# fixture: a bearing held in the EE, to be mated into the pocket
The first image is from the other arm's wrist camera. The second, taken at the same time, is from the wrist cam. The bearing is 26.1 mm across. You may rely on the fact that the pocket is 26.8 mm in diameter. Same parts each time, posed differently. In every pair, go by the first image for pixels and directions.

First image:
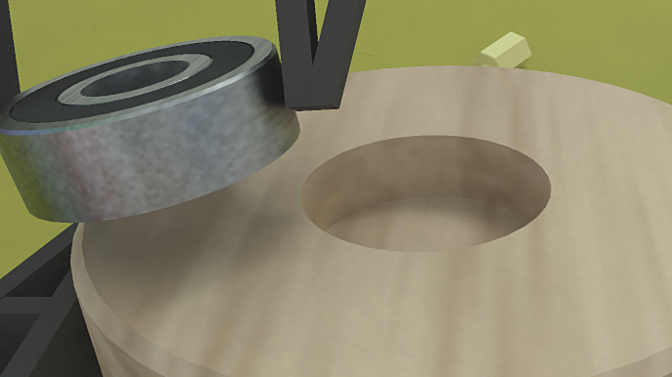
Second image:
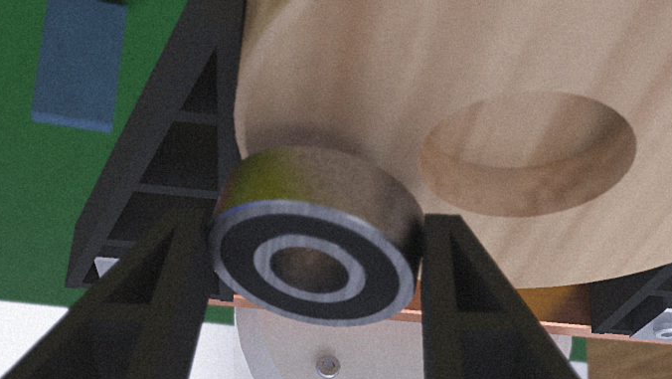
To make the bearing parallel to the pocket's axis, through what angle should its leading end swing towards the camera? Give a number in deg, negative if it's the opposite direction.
-6.3
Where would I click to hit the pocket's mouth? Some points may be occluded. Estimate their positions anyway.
[426, 186]

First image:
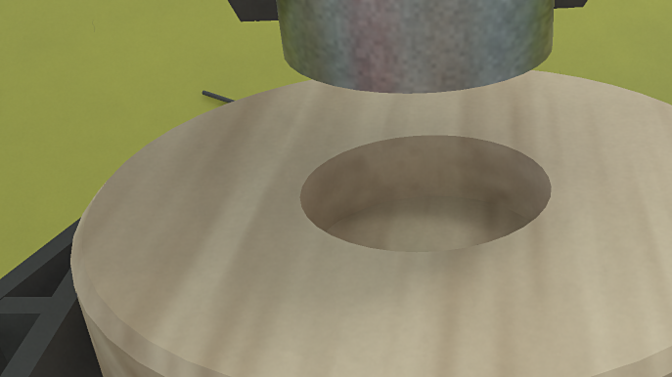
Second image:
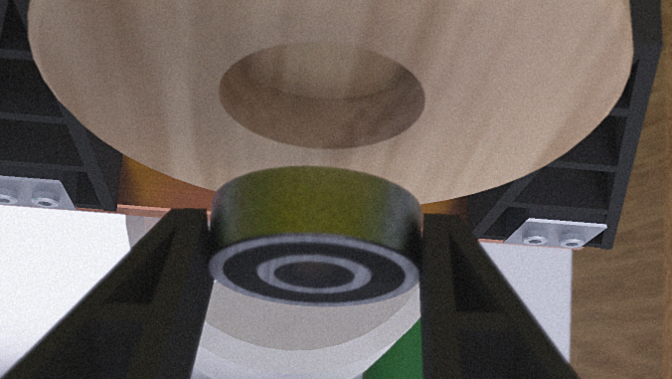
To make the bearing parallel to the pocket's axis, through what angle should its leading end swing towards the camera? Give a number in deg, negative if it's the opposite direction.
0.0
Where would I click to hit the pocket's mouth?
[426, 186]

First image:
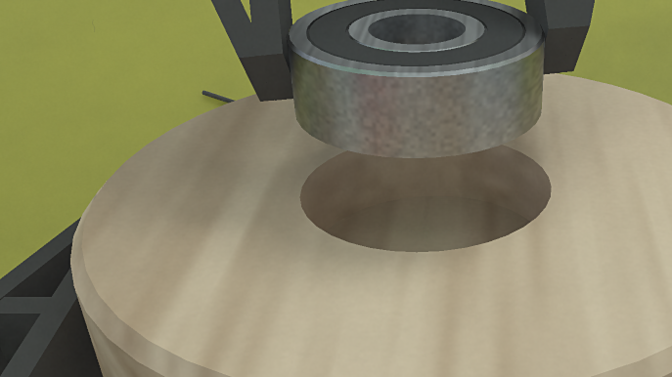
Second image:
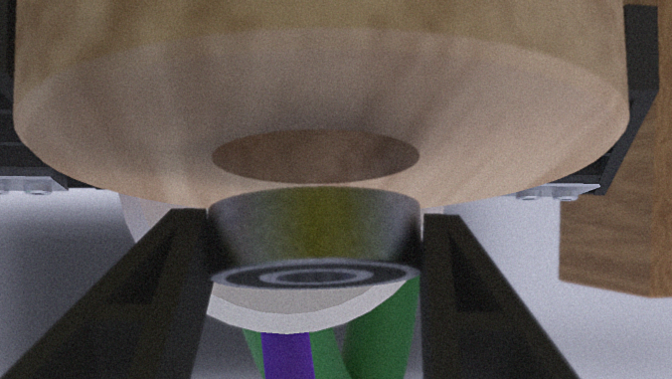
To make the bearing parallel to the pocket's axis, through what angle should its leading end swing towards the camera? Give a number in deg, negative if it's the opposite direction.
0.0
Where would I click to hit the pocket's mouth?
[426, 186]

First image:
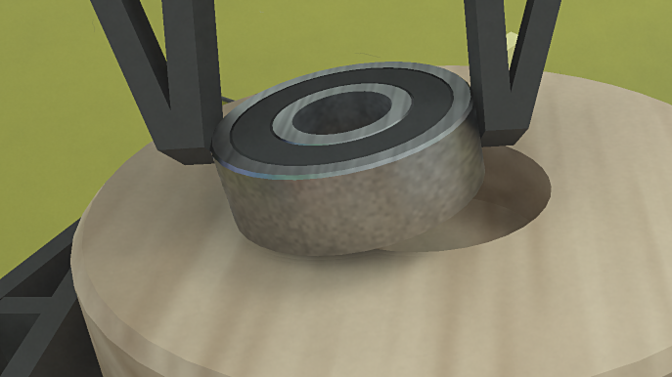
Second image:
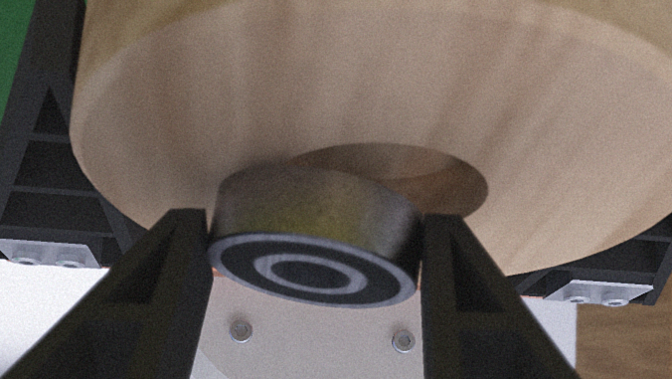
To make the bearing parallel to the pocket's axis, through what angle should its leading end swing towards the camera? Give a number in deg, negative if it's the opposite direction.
0.5
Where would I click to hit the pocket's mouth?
[426, 186]

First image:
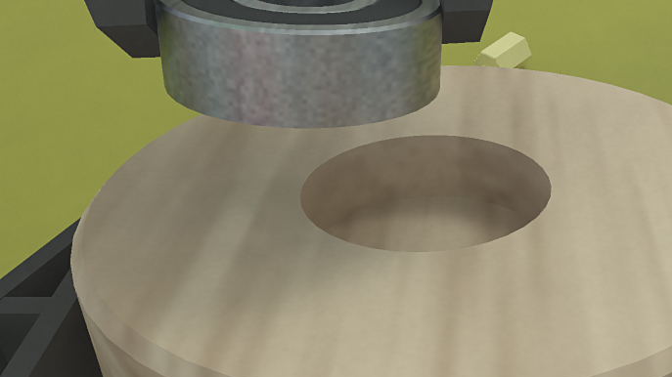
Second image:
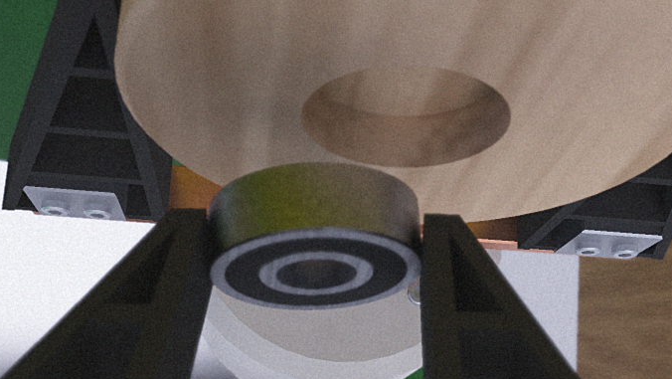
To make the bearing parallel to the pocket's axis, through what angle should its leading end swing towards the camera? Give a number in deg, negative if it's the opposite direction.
-2.7
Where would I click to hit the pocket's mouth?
[426, 186]

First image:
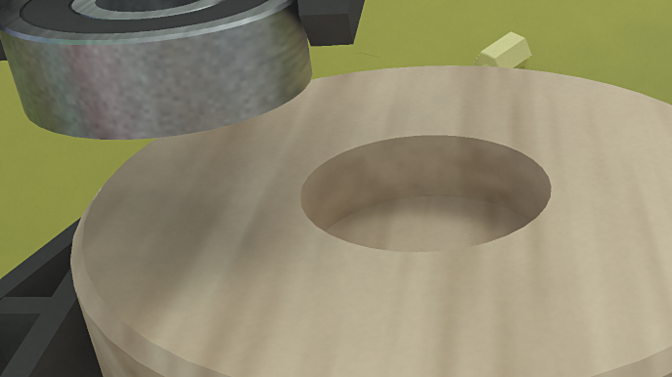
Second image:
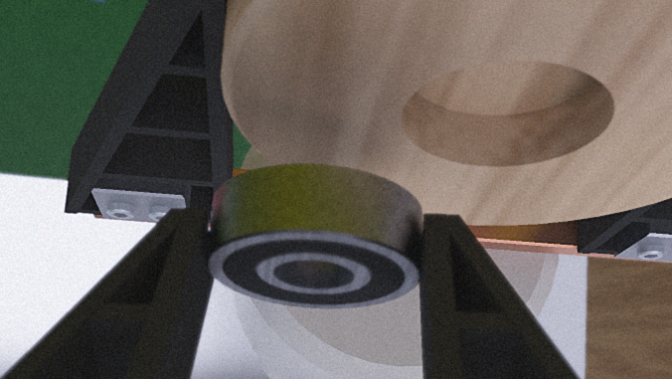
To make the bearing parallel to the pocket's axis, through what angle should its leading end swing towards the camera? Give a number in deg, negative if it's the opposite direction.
-1.1
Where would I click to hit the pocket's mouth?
[426, 186]
